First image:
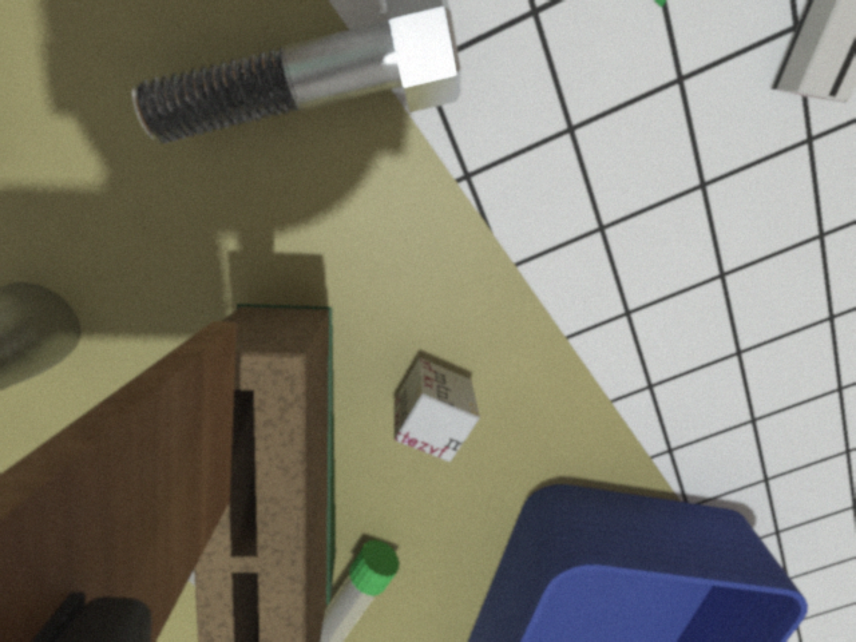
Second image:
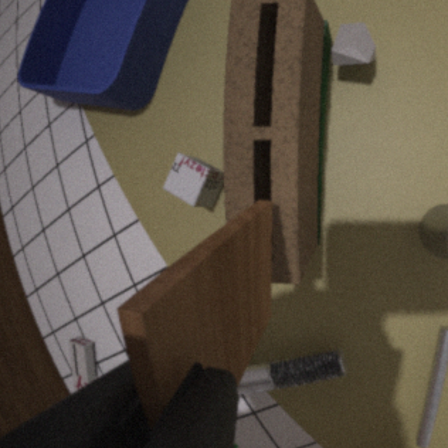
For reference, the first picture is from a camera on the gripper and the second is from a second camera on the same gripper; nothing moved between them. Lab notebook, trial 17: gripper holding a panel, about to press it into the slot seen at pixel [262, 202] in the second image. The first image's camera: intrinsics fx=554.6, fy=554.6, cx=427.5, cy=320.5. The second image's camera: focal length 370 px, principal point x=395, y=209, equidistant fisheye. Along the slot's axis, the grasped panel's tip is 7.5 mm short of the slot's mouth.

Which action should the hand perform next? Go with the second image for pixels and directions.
Roll the panel 4° anticlockwise, as seen from its tail end. Move the panel 1 mm to the left and 20 mm toward the top of the picture. Then guide it straight in.
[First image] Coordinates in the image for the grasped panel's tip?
x=221, y=414
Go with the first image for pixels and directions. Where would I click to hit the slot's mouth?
x=242, y=476
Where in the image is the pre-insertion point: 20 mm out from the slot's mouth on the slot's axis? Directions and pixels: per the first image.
x=217, y=522
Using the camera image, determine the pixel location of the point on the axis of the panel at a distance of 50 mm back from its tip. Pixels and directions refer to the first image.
x=117, y=551
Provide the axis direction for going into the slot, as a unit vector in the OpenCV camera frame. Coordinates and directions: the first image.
[-0.06, -0.23, 0.97]
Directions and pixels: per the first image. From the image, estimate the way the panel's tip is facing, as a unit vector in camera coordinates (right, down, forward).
[-0.06, -0.23, 0.97]
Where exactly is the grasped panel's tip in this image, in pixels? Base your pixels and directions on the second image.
x=264, y=260
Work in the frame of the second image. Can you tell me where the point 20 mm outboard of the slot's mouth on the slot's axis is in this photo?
x=245, y=216
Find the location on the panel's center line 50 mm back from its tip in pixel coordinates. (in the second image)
x=213, y=332
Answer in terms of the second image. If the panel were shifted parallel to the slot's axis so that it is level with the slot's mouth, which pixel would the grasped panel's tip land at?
x=270, y=253
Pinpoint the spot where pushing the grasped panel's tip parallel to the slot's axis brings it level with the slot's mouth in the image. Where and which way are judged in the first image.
x=231, y=402
